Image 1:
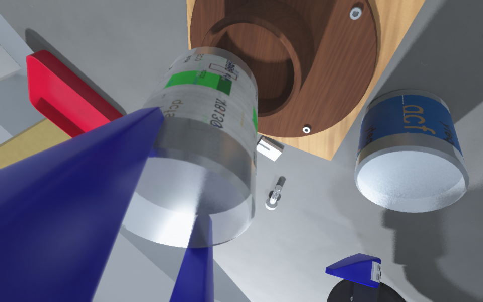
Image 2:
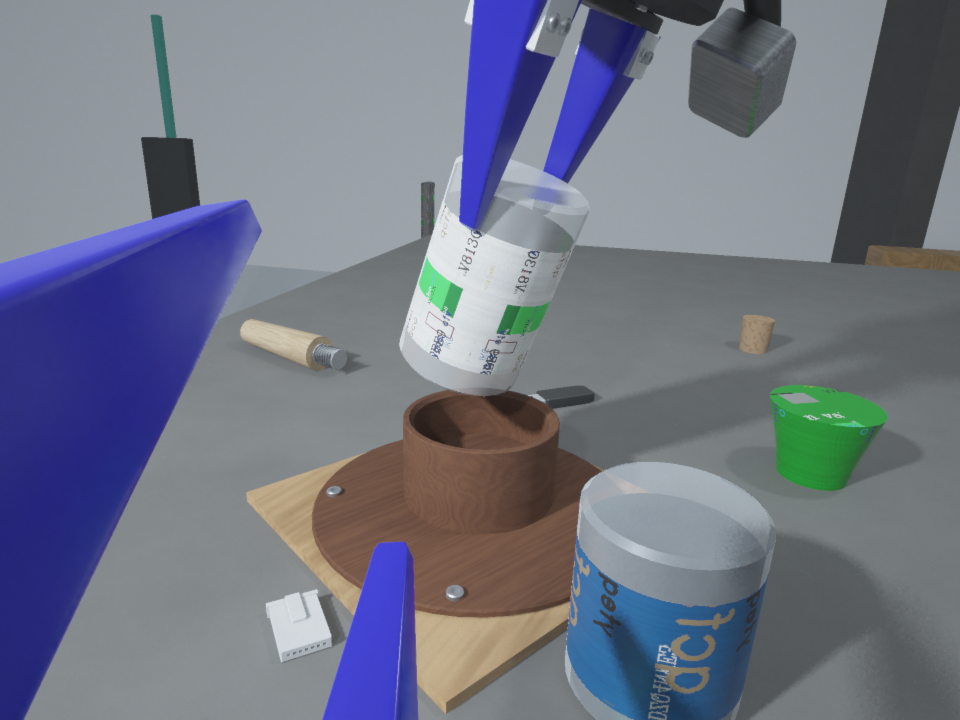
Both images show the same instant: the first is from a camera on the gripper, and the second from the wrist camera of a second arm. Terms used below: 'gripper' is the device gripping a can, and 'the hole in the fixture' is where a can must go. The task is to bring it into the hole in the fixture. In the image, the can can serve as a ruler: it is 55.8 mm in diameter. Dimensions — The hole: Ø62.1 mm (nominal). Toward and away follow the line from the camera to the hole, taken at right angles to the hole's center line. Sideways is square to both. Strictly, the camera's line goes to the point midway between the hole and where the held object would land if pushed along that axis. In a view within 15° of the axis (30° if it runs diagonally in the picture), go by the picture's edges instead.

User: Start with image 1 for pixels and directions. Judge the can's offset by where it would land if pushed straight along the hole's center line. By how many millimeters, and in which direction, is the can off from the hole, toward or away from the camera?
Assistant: 10.1 mm away from the camera
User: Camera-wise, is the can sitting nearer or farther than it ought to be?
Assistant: farther
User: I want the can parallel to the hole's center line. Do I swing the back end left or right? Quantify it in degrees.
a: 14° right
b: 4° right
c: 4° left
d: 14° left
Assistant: d
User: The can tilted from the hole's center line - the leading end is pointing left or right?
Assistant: left
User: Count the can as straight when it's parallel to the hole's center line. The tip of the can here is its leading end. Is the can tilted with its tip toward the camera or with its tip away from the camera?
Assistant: It's tilted 15° with its tip away from the camera.
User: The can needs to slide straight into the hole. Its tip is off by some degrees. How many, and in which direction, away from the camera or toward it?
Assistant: 15 degrees, away from the camera.
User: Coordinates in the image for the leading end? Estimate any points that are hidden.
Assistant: (212, 92)
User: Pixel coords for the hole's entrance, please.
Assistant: (247, 74)
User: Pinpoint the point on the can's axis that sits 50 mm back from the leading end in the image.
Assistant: (196, 143)
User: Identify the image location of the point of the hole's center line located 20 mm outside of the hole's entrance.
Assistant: (234, 89)
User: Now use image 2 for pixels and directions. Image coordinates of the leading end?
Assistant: (458, 361)
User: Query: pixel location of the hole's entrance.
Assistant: (481, 416)
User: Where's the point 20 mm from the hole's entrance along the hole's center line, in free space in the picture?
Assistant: (482, 375)
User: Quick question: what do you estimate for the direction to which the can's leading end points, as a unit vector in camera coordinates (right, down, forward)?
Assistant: [-0.32, 0.82, 0.48]
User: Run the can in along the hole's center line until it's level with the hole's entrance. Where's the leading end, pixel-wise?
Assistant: (457, 409)
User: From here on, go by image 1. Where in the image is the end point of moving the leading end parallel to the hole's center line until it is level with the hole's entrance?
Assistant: (229, 74)
